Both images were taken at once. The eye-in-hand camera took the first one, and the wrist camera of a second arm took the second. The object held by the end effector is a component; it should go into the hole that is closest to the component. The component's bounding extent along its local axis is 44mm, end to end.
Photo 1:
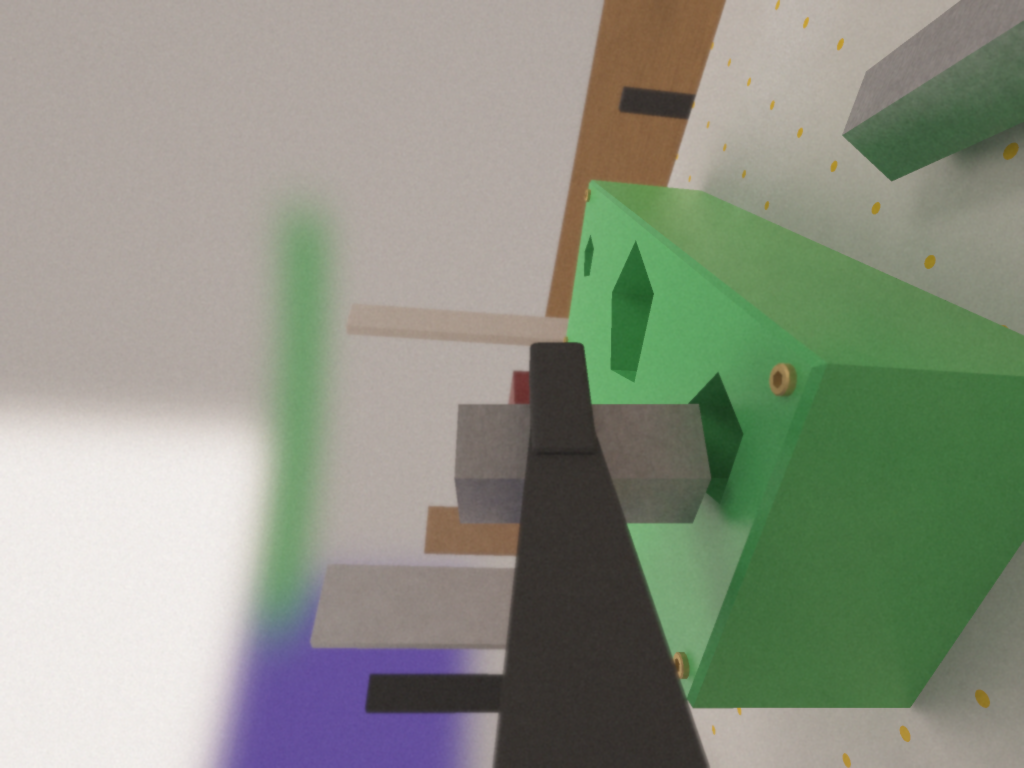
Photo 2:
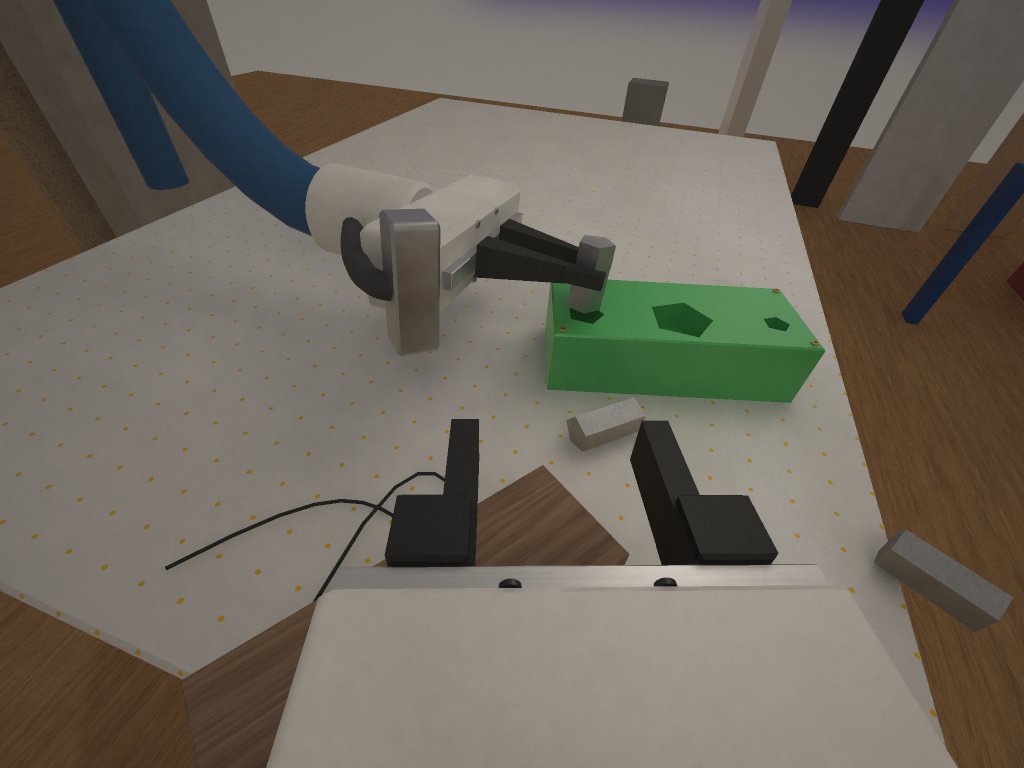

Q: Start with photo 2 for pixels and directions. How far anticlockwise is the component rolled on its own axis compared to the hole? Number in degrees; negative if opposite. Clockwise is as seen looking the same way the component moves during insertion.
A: -17
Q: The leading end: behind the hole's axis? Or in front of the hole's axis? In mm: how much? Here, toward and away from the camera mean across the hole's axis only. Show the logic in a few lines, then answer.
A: Photo 2: leading end at (582, 305), hole at (585, 313)
Photo 1: leading end at (689, 459), hole at (709, 437)
Let g be the gap along the axis, d the offset away from photo 2's camera, and s the offset to the right in photo 2
s ≈ -2.8 mm
In photo 2 it looks 5.0 mm out along the axis: 0.84 g + 0.53 d = 5.0
In photo 1 it looks 4.3 mm across the axis (down is positive): 0.74 d - 0.67 s = 4.3
Solving: g = 3.9 mm, d = 3.3 mm
Answer: behind, 3.3 mm
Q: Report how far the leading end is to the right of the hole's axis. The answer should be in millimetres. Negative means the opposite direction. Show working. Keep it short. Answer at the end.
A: Leading end at (582, 305), hole at (585, 313)
Gap along the axis ≈ 3.9 mm
Pushed straight in, it lands at (581, 310)
Its miss has a component of 4.2 px to the left
Scale that way ≈ 1.46 px/mm
Offset = 4.2 / 1.46 = 2.9 mm
Answer: -2.9
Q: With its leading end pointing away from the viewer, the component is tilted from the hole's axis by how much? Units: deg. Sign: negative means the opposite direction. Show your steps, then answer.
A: Leading end at (582, 305)
30 mm back along its center line: (592, 263)
If it were straight, that would be at (589, 264)
The difference has a component of 2.4 px away from the viewer
At about 0.73 px/mm, that's 2.4 / 0.73 = 3.3 mm
Its tail end leans asin(3.3 / 30) = 6° that way, so its leading end points toward the viewer
Answer: -6
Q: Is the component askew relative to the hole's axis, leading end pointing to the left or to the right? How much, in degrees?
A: left, 3 degrees
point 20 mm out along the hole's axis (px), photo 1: (608, 432)
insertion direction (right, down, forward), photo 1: [0.99, 0.06, 0.10]
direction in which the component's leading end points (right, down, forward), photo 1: [1.00, 0.00, 0.00]
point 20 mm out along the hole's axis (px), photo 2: (590, 287)
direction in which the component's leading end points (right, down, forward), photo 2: [-0.11, 0.77, 0.63]
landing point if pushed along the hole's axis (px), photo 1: (708, 459)
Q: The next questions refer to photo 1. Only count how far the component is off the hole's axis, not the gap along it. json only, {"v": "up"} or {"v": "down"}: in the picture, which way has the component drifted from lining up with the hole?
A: {"v": "down"}
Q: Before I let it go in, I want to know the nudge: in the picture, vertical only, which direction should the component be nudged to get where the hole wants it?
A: Up
